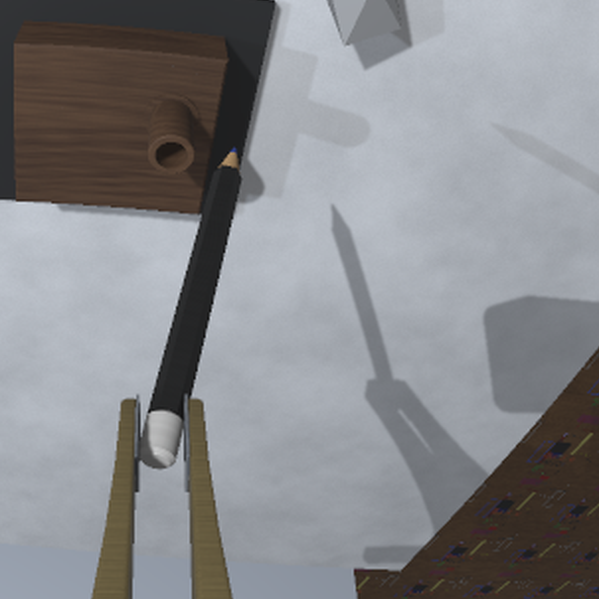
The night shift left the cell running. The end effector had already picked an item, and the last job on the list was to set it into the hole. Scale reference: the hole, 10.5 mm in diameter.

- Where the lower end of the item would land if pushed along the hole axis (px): (228, 103)
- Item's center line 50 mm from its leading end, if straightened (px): (250, 265)
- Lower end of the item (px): (234, 148)
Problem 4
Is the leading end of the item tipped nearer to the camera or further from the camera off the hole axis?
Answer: Nearer
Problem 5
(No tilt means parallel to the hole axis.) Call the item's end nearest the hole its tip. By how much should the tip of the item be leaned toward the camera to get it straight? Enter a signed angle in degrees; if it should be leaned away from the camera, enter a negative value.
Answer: -4°
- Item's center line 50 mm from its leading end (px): (202, 273)
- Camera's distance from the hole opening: 23.3 cm
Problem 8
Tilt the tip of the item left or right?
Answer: Left
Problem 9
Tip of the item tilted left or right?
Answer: Right
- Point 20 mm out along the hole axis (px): (171, 190)
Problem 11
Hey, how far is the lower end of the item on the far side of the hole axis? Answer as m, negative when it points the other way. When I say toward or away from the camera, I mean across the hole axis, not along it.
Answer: -0.0179
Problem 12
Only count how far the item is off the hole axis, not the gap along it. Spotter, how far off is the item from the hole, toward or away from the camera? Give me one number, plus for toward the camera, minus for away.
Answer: +17.9 mm
